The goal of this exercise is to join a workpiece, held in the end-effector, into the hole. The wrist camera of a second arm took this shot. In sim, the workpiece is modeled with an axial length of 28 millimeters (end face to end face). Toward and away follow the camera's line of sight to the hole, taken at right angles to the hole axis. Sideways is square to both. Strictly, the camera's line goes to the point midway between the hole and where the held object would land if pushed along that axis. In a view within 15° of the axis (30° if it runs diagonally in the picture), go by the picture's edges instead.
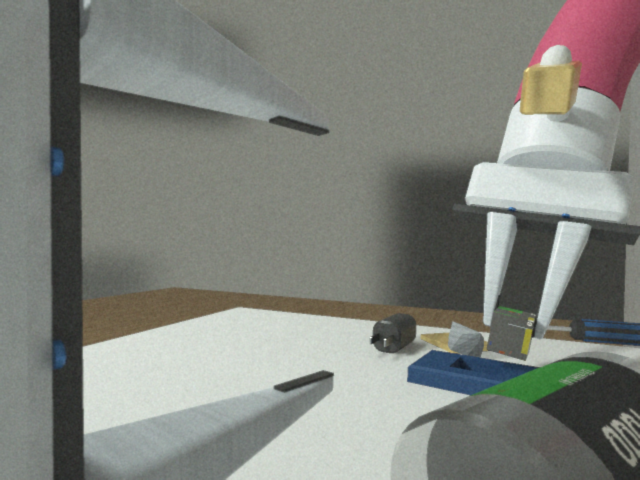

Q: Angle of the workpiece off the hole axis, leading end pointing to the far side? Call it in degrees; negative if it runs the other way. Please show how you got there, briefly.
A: If it were straight, the workpiece would be seen about 76° from end-on
It's seen about 75° from end-on
Its tail end leans 76 - 75 = 1° to the near side, so its leading end points to the far side
=> 1

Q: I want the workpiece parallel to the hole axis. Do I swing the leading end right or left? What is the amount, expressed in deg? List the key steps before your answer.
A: Leading end at (507, 351)
20 mm back along its center line: (513, 323)
If it were straight, that would be at (508, 322)
The difference has a component of 4.8 px right
At about 1.61 px/mm, that's 4.8 / 1.61 = 3.0 mm
Its tail end leans asin(3.0 / 20) = 9° that way, so its leading end points left
=> 9 deg right

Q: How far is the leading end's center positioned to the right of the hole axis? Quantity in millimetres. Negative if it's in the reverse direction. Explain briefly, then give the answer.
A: Leading end at (507, 351), hole at (477, 365)
Gap along the axis ≈ 9.3 mm
Pushed straight in, it lands at (507, 364)
Its miss has a component of 30.5 px right
Scale that way ≈ 1.59 px/mm
Offset = 30.5 / 1.59 = 19.2 mm
=> 19.2
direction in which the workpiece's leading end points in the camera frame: [-0.14, 0.98, 0.11]
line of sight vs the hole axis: 74 deg
